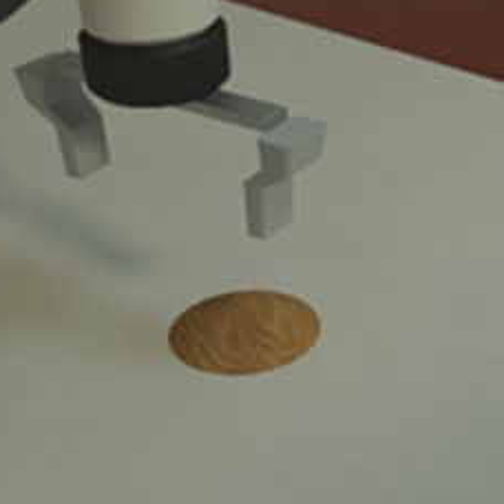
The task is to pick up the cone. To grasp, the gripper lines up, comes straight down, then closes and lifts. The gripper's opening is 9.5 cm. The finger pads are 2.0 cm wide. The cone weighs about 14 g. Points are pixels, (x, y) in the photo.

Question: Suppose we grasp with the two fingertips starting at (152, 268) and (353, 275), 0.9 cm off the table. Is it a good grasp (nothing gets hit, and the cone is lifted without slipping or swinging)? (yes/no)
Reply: no
